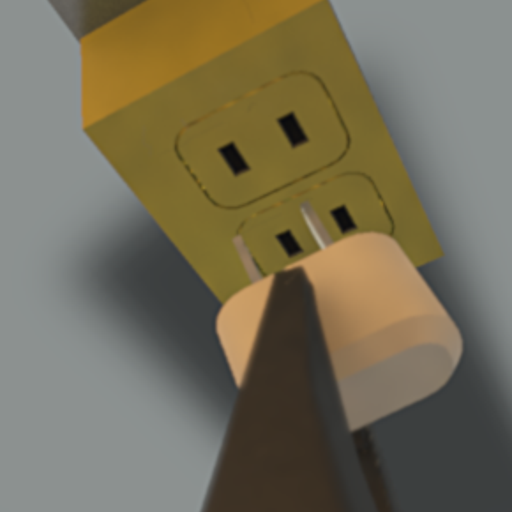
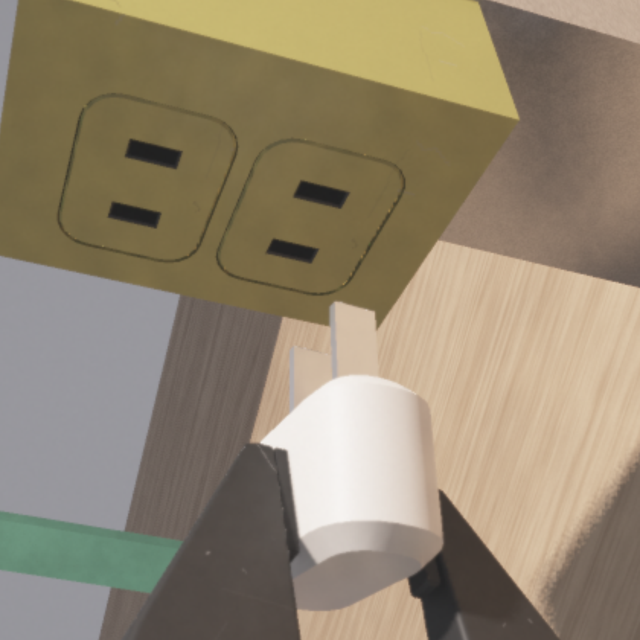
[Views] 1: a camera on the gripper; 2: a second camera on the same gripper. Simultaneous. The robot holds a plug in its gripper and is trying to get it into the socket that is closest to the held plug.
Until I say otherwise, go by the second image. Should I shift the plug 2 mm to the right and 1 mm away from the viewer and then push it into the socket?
No. That move goes the wrong way. Swing the plug's rear end 3° to the right and 8° toward the viewer, pivoting on its tip. Turn it 5° anticlockwise, as seen from its rear end. Shift the plug 2 mm to the left and 1 mm away from the viewer. Then guide it straight in.
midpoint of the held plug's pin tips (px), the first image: (275, 231)
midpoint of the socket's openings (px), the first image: (263, 145)
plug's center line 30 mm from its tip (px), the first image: (341, 355)
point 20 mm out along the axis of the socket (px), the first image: (282, 212)
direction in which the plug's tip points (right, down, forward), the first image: [-0.20, -0.61, 0.77]
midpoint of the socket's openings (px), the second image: (306, 223)
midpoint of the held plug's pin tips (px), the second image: (330, 330)
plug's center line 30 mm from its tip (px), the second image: (337, 522)
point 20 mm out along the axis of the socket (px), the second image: (314, 311)
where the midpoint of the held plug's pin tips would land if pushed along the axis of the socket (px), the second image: (318, 217)
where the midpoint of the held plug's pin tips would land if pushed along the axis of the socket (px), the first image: (251, 144)
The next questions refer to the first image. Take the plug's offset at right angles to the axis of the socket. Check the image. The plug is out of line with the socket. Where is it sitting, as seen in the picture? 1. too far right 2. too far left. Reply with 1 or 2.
2
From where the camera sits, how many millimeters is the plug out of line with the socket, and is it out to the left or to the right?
2 mm, to the left
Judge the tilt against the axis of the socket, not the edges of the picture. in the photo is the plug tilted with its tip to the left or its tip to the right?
left
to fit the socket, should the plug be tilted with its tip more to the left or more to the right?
right
